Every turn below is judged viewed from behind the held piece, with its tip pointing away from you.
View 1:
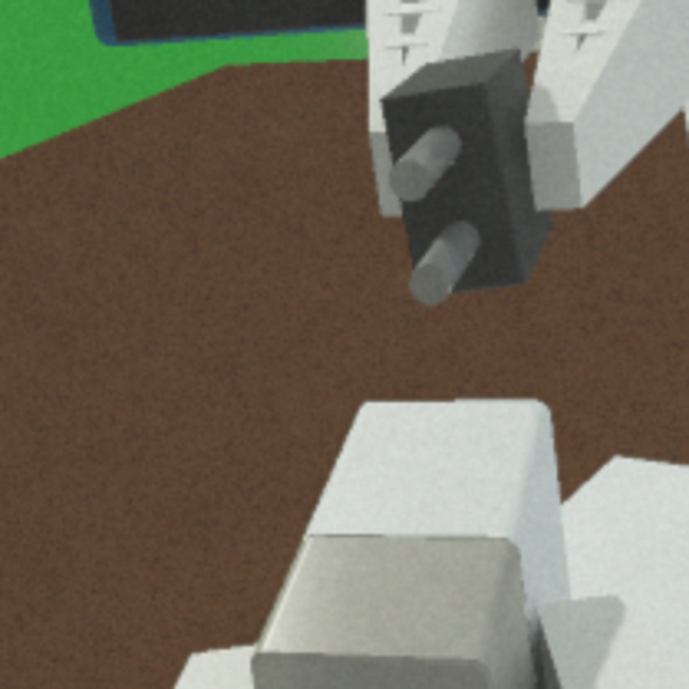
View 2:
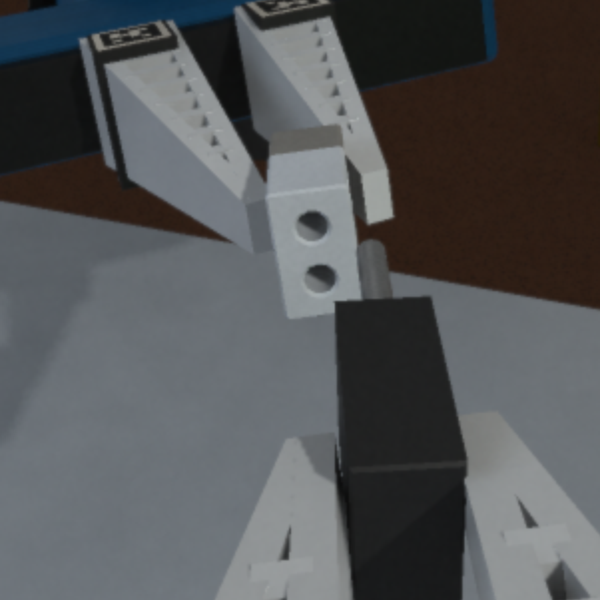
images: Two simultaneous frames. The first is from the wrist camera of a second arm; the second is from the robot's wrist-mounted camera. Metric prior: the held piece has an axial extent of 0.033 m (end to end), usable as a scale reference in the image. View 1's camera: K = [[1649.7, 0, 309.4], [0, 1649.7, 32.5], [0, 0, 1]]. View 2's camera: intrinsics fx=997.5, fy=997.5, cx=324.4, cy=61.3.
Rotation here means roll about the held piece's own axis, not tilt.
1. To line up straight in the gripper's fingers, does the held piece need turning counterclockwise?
Yes
